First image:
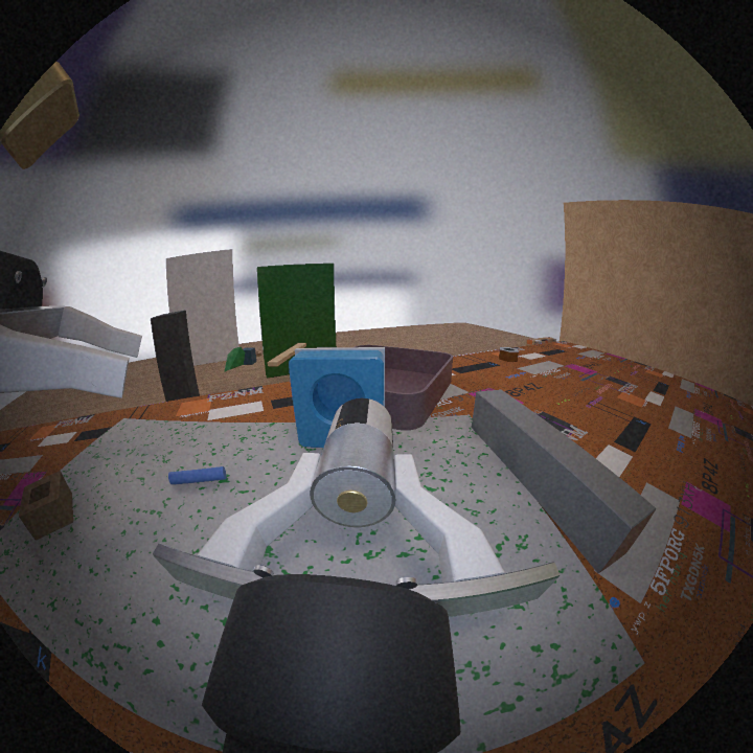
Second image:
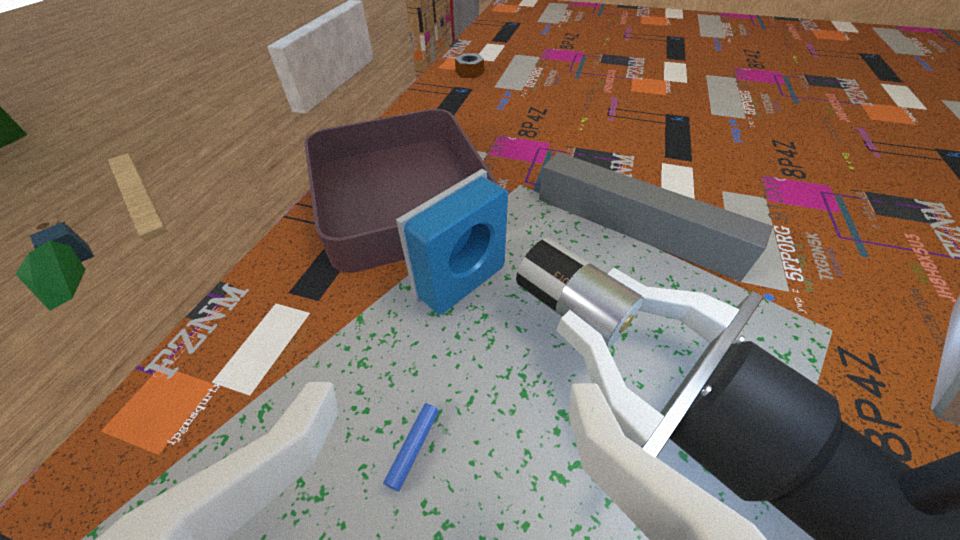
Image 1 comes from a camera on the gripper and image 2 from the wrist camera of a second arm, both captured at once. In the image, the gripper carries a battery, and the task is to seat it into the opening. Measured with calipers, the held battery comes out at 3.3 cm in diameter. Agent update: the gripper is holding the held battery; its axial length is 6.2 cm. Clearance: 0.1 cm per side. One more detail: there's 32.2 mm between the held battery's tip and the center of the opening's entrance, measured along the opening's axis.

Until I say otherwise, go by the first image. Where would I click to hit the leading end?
(362, 424)
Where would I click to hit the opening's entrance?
(336, 400)
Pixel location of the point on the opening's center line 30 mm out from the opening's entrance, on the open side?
(329, 421)
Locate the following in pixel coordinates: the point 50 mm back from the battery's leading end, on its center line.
(354, 482)
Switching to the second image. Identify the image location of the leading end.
(534, 261)
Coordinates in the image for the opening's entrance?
(472, 250)
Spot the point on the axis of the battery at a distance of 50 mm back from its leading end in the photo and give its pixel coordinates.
(607, 310)
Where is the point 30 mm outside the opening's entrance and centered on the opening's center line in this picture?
(509, 277)
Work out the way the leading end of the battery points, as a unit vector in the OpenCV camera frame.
[-0.70, -0.53, 0.48]
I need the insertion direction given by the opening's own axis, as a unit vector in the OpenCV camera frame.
[-0.70, -0.53, 0.48]
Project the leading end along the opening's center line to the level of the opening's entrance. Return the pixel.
(495, 235)
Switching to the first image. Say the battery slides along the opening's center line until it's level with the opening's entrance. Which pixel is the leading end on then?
(365, 401)
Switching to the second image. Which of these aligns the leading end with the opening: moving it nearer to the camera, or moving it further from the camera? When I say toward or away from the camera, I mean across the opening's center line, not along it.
nearer
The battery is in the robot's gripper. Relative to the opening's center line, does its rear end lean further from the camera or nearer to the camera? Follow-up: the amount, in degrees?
0 deg
